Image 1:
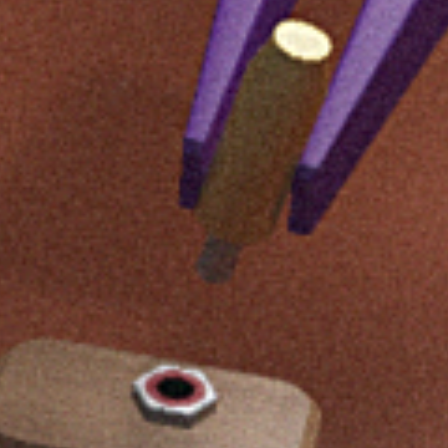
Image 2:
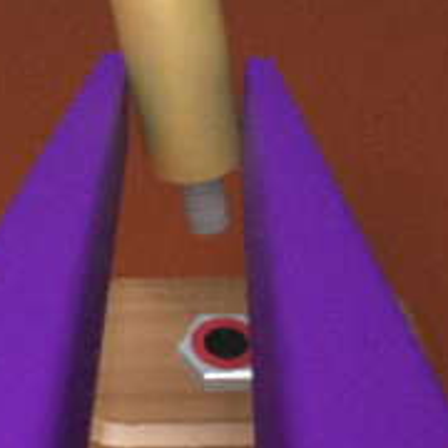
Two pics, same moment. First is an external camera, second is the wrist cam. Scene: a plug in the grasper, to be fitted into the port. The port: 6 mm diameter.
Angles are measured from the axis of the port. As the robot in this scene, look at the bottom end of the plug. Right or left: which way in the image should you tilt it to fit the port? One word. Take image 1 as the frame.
right

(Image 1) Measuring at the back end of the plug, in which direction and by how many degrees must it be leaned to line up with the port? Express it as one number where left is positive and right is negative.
+11°

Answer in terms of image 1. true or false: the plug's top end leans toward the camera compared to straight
true

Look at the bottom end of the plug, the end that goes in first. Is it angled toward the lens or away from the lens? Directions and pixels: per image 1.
away
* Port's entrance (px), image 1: (175,388)
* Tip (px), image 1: (211,275)
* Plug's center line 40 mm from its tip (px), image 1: (295,59)
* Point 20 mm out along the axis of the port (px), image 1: (189,278)
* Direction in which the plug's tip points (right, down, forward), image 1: [-0.22, 0.69, 0.69]
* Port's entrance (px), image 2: (226,343)
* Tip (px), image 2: (209,225)
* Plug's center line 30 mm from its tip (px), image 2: (168,14)
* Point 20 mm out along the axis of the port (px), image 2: (234,226)
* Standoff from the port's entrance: 20.7 mm
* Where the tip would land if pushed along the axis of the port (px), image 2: (203,347)
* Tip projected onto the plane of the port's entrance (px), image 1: (197,389)
